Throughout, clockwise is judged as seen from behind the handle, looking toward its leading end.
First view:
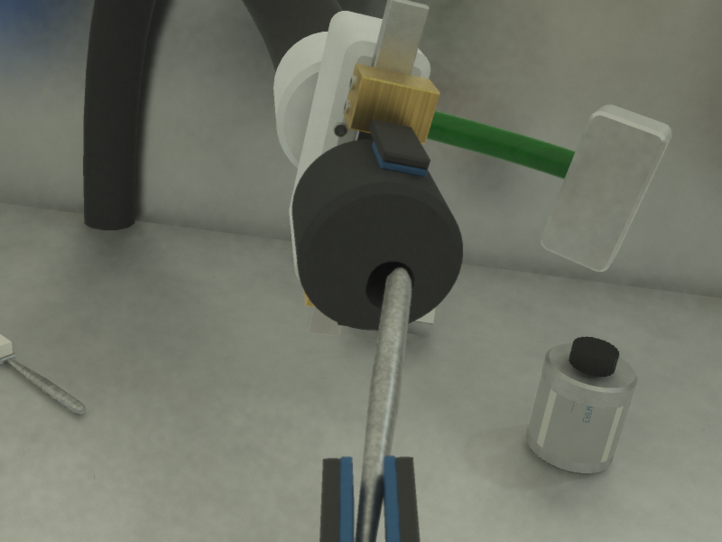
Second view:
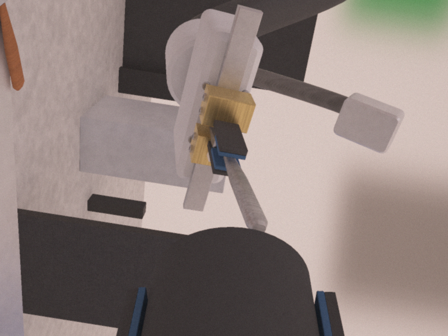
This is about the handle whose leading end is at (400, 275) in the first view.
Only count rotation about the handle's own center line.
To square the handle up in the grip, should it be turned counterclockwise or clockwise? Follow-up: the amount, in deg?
clockwise, 5°
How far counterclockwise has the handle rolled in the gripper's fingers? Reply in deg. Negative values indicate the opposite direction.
5
